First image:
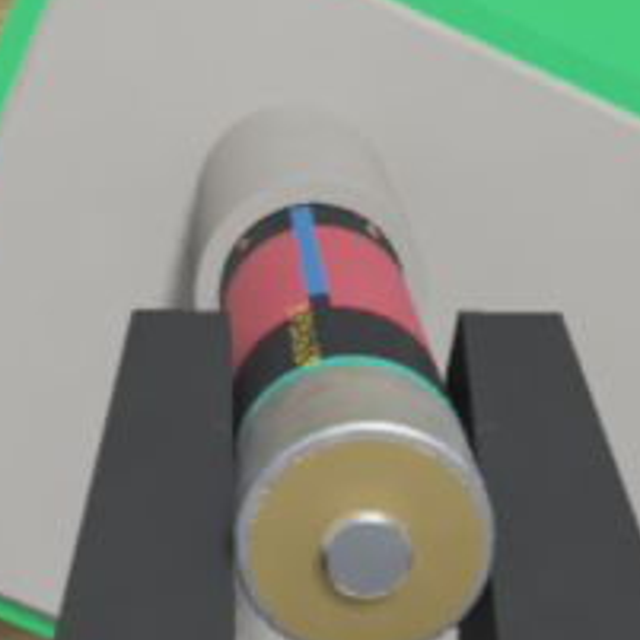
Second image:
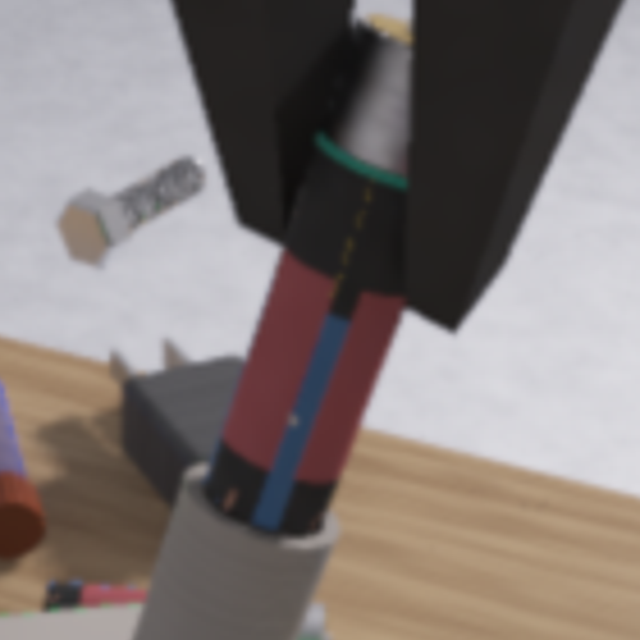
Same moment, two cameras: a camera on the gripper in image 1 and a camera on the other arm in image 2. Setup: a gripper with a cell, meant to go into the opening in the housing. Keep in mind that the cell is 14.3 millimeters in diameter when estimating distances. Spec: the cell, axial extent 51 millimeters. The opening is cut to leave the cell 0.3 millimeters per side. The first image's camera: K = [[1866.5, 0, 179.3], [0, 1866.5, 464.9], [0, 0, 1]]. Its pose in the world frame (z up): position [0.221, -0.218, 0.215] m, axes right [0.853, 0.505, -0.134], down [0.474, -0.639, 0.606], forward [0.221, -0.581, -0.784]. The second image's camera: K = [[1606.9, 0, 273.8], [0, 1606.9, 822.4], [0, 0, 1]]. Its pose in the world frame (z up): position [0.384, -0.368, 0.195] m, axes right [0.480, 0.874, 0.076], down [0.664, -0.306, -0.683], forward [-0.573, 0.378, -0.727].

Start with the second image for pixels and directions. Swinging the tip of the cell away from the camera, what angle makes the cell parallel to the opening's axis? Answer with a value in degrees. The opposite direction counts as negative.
0
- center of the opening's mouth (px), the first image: (311, 294)
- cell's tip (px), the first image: (311, 293)
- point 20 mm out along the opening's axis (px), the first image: (328, 373)
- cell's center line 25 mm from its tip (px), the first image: (333, 397)
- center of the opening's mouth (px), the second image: (262, 503)
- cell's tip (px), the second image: (263, 502)
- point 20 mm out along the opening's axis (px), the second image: (322, 337)
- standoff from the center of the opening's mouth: 0.2 mm
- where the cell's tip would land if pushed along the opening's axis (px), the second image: (263, 503)
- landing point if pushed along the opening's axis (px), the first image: (311, 292)
